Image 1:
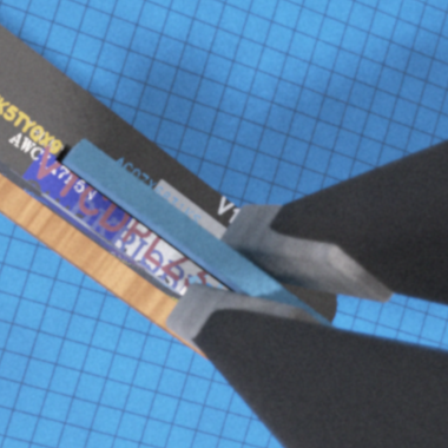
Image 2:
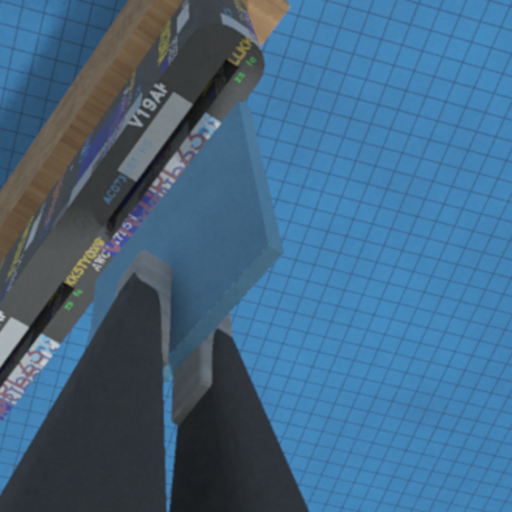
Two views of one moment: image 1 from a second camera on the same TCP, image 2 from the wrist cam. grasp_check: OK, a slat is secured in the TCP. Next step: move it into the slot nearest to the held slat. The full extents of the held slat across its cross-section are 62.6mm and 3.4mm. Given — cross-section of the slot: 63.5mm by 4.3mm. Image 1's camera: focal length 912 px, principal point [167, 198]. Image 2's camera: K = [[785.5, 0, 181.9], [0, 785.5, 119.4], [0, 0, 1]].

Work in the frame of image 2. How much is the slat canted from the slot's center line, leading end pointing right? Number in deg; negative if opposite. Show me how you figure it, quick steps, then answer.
Leading end at [168, 198]
50 mm back along its center line: [171, 342]
If it were straight, that would be at [166, 319]
The difference has a component of 6.5 px right
At about 5.3 px/mm, that's 6.5 / 5.3 = 1.2 mm
Its tail end leans asin(1.2 / 50) = 1° that way, so its leading end points left
So: -1

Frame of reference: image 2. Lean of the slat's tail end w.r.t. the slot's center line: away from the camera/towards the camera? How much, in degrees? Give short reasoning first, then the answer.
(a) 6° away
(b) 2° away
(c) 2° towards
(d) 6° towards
If it were straight, the slat would be seen about 27° from end-on
It's seen about 33° from end-on
Its tail end leans 33 - 27 = 6° away from the camera, so its leading end points towards the camera
So: a

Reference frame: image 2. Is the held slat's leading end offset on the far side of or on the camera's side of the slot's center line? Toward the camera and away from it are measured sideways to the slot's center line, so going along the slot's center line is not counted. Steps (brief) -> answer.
Image 2: leading end at [168, 198], slot at [165, 154]
Image 1: leading end at [201, 255], slot at [180, 241]
Let g be the gap along the axis, d the offset away from image 2's camera, and s the offset to the right in image 2
s ≈ 1.3 mm
In image 2 it looks 10.8 mm out along the axis: 0.4 g + 0.92 d - 0.01 s = 10.8
In image 1 it looks 4.5 mm out along the axis: 0.26 g - 0.95 d + 0.17 s = 4.5
Solving: g = 22.9 mm, d = 1.8 mm
So: far side

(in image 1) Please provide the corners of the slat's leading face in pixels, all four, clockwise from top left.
[72, 148], [335, 343], [324, 357], [61, 162]

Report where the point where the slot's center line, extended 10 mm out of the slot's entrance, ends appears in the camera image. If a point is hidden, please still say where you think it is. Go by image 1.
[192, 244]

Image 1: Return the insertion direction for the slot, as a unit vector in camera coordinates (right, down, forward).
[-0.24, -0.02, 0.97]

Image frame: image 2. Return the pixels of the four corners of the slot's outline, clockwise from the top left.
[226, 58], [239, 67], [108, 242], [96, 235]

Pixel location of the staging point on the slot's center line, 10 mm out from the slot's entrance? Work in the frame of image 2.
[164, 170]

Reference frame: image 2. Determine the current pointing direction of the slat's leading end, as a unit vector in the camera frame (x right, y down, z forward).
[-0.03, -0.46, 0.89]

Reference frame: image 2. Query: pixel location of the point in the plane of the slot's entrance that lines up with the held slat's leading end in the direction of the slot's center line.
[169, 160]

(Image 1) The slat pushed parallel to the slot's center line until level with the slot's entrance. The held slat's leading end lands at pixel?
[172, 246]
